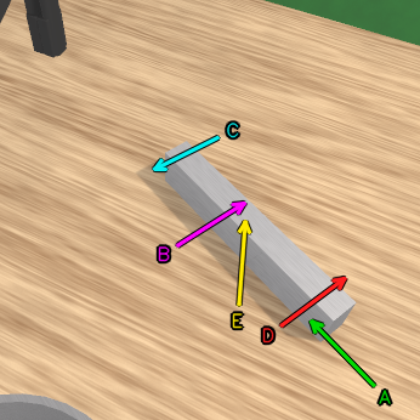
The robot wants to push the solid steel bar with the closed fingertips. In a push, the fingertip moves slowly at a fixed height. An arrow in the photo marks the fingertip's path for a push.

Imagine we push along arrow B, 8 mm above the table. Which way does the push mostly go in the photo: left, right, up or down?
right

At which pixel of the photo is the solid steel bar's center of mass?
(248, 233)

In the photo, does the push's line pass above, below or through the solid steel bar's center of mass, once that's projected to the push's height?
Above it

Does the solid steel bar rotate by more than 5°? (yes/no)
yes
